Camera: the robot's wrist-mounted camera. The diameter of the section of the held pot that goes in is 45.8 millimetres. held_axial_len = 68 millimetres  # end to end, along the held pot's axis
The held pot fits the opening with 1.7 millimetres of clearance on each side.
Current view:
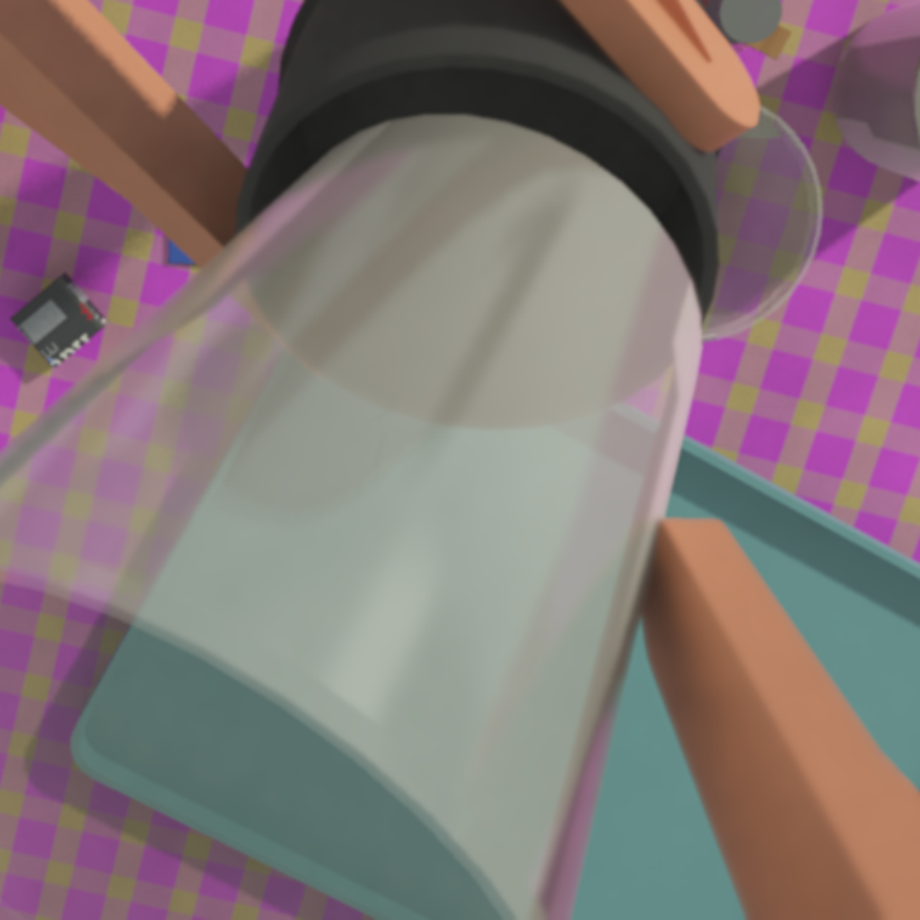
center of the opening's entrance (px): (468,264)
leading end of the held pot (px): (479,312)
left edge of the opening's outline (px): (248,228)
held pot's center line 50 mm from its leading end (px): (264,674)
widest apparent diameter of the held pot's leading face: 441 px
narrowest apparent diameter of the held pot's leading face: 333 px
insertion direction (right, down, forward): [0.19, -0.68, 0.71]
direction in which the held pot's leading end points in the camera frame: [0.42, -0.58, 0.70]
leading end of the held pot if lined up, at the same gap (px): (461,307)
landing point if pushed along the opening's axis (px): (486,268)

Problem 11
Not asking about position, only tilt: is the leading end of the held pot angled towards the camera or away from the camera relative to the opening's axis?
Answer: away

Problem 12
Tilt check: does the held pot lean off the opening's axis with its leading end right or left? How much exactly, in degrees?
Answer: right, 14°

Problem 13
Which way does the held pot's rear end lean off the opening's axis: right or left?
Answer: left
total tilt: 14°
